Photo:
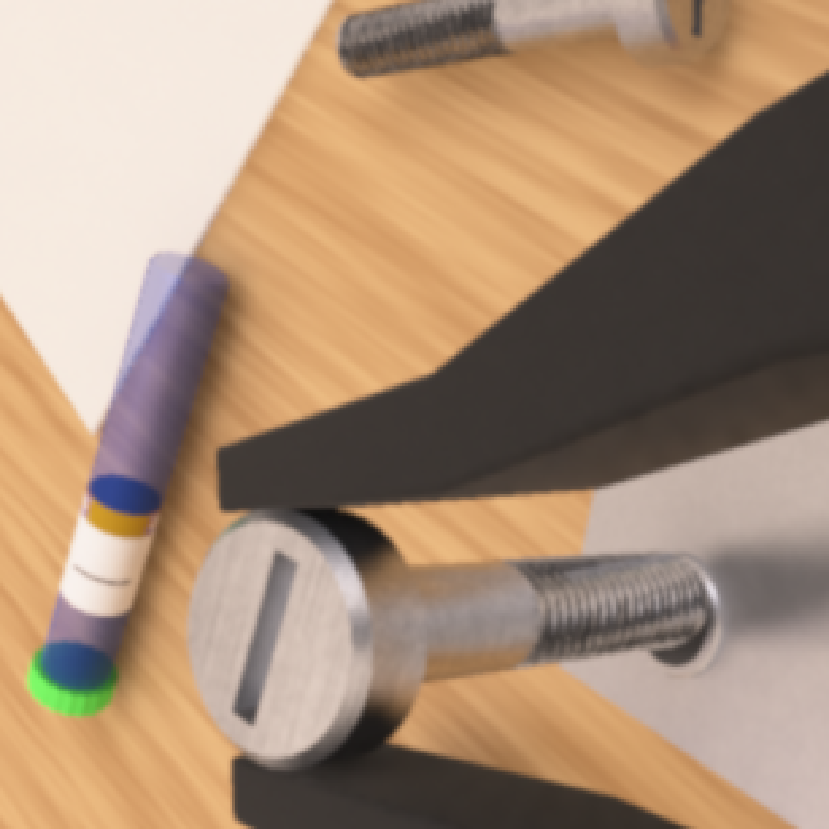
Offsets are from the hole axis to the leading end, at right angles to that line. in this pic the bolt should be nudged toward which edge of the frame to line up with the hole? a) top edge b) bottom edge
b

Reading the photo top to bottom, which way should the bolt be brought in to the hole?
Toward the bottom

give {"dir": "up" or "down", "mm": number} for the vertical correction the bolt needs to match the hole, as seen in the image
{"dir": "down", "mm": 2}

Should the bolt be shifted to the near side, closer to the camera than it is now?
No

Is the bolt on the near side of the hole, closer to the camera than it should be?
Yes

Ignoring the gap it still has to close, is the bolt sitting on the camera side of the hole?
Yes

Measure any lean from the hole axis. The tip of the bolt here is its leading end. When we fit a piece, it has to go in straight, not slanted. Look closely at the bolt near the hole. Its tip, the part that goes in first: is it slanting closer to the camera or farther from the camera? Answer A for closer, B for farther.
B
